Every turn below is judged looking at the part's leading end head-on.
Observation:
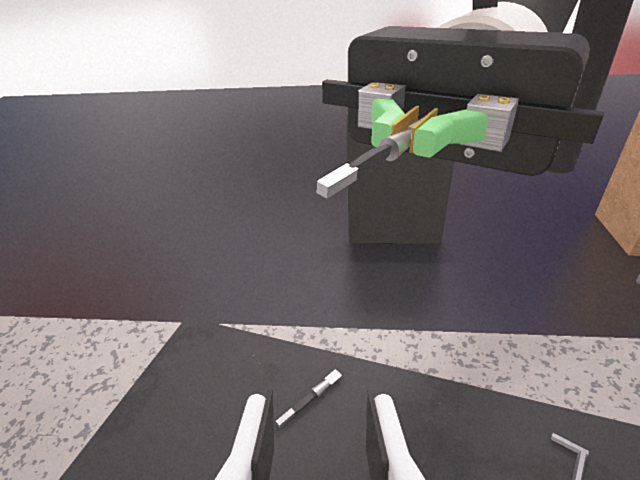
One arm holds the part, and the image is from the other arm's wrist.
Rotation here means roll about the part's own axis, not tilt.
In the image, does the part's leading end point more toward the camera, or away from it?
Toward
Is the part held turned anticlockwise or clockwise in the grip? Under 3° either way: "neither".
Clockwise
